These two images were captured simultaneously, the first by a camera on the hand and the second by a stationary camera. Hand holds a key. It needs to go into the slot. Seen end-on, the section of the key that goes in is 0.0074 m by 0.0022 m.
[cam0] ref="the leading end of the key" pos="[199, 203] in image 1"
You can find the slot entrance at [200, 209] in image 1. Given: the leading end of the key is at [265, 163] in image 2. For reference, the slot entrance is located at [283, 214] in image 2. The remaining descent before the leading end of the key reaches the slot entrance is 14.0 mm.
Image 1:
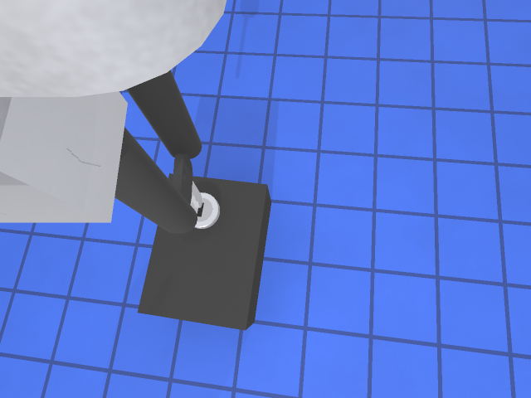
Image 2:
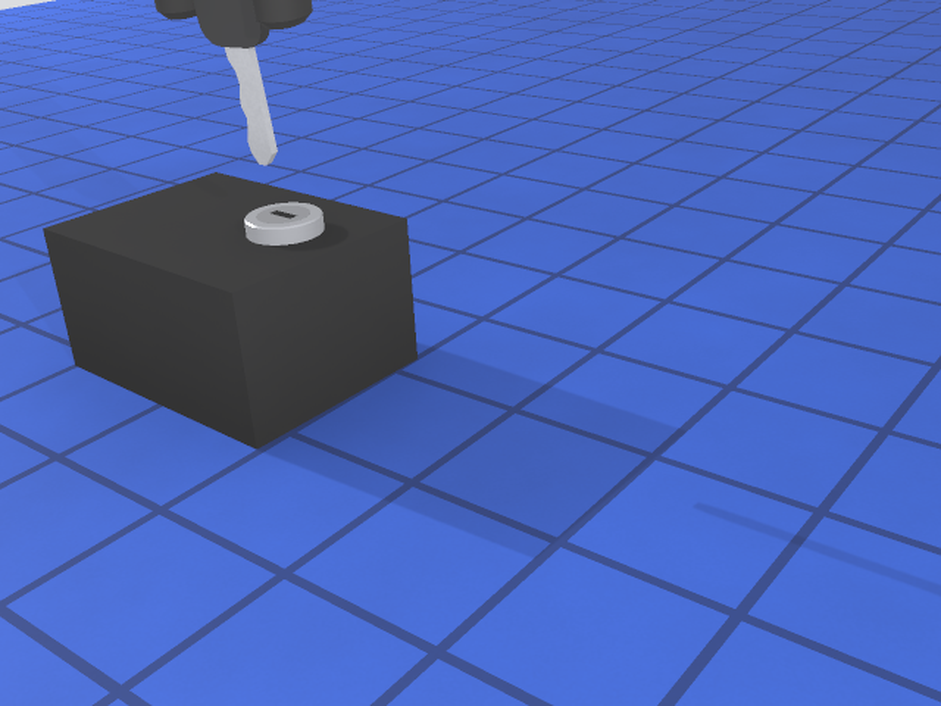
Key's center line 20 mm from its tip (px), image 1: [192, 192]
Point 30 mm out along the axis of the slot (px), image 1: [182, 194]
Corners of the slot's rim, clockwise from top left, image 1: [199, 202], [204, 202], [201, 217], [196, 216]
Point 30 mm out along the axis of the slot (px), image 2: [267, 93]
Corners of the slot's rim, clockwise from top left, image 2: [268, 213], [276, 210], [298, 215], [290, 219]
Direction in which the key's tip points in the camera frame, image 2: [0.12, 0.84, 0.53]
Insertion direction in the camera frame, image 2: [0.05, 0.89, 0.45]
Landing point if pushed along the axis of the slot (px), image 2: [273, 218]
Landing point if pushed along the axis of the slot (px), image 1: [206, 209]
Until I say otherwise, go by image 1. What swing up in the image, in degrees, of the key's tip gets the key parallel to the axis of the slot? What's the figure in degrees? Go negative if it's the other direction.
-1
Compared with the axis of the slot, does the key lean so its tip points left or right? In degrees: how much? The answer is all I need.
6° left
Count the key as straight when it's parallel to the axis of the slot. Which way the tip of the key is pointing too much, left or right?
It points too much to the left.
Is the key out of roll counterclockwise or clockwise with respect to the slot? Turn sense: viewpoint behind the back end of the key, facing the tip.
Counterclockwise
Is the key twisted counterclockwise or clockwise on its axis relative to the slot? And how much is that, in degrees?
8° counterclockwise
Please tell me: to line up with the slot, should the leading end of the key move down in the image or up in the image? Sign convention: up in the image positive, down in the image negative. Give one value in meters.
0.0003
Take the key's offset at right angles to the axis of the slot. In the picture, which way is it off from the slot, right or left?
right
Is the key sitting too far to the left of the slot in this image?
No
